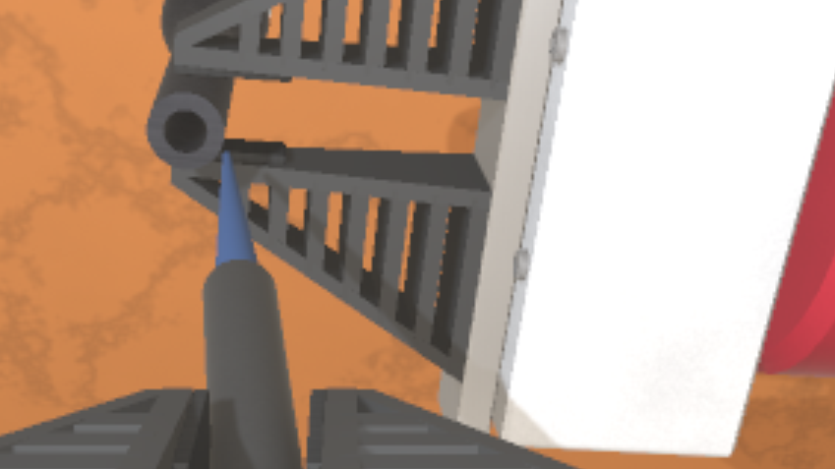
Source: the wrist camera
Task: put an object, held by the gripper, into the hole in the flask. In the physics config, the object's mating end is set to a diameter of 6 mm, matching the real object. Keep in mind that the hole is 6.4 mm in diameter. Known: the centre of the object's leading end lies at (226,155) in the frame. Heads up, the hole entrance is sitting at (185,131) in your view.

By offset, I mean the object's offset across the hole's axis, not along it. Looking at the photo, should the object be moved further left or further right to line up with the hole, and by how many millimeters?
Further left, 6.6 mm
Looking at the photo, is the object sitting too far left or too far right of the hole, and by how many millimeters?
Too far right, 6.6 mm
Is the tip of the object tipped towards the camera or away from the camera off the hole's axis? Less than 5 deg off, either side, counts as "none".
none
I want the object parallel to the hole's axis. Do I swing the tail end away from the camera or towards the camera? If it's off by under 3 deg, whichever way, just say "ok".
ok
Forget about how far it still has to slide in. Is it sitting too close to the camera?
No
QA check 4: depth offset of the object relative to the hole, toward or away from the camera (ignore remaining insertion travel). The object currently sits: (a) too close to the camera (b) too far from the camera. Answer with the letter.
b
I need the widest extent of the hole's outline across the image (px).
45
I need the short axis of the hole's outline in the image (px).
42
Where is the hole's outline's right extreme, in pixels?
(206,137)
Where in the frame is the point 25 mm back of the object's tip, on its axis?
(232,218)
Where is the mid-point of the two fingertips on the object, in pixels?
(260,424)
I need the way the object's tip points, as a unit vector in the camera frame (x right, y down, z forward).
[-0.11, -0.53, 0.84]
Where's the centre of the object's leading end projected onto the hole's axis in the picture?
(185,132)
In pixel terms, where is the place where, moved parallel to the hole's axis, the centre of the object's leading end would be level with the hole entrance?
(226,154)
